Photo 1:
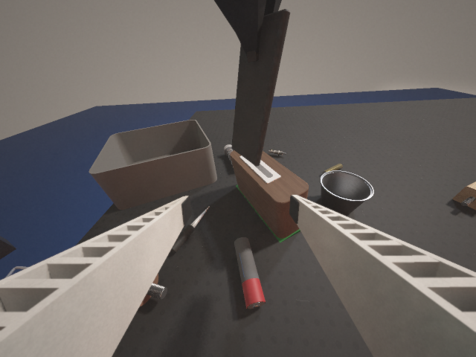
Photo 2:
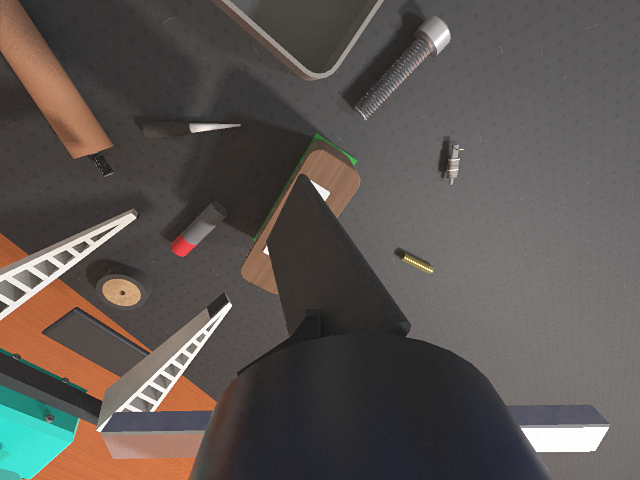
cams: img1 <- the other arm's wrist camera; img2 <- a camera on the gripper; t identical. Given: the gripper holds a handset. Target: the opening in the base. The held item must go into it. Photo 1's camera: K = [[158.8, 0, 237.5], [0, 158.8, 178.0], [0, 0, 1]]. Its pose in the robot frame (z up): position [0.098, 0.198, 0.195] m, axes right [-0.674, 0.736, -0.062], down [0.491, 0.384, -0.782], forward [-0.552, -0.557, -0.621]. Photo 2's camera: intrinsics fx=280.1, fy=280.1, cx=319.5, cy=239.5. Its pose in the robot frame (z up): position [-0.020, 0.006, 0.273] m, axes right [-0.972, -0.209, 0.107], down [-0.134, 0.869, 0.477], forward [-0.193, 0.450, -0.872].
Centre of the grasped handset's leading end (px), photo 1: (244, 156)
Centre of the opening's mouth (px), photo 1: (257, 165)
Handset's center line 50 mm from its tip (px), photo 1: (250, 114)
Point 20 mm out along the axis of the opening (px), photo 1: (256, 152)
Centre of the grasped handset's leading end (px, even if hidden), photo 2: (285, 210)
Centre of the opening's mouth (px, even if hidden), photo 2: (294, 223)
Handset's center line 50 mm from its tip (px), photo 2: (302, 251)
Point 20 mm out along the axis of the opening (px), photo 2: (292, 234)
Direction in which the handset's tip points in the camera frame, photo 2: [-0.28, -0.54, 0.80]
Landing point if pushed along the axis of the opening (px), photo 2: (288, 204)
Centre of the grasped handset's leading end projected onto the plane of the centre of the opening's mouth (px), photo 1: (245, 165)
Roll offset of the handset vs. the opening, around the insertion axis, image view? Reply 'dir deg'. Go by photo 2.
ccw 5
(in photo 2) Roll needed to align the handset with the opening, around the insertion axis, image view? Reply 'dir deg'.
cw 5
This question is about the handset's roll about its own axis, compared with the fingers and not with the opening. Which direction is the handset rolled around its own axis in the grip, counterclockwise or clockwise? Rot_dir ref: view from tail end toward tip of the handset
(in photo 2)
Clockwise
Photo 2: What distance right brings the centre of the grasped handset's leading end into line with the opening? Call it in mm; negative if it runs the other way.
9.0
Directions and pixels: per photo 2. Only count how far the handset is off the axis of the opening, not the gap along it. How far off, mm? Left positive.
9.0 mm
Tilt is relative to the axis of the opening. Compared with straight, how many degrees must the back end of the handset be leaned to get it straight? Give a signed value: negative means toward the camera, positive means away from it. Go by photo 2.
-4°
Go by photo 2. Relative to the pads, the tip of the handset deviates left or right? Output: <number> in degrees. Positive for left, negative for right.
16
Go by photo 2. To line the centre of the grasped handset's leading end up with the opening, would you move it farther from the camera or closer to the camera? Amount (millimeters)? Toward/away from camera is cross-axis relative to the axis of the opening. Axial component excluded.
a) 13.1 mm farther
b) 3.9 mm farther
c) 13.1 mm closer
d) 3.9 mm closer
a
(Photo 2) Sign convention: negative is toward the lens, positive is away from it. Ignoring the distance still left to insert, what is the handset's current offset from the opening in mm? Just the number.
-13.1
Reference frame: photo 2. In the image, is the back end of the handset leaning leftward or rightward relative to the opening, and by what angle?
Rightward, 19°
